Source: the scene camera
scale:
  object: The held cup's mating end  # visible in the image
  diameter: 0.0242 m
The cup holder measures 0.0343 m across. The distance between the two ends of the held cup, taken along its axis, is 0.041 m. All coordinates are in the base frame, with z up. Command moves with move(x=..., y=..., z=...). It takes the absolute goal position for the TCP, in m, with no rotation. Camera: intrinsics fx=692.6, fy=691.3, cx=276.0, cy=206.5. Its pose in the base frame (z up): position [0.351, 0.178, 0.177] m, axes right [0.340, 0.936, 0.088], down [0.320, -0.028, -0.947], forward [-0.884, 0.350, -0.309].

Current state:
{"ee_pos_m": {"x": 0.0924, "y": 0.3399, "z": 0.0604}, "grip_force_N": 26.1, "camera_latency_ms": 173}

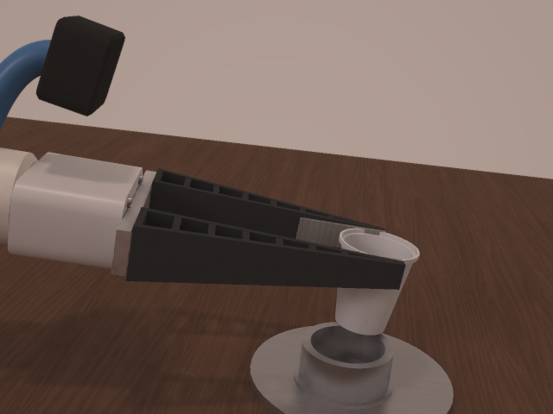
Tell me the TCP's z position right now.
0.0604
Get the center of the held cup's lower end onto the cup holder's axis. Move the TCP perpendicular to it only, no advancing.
move(x=0.1055, y=0.3277, z=0.0604)
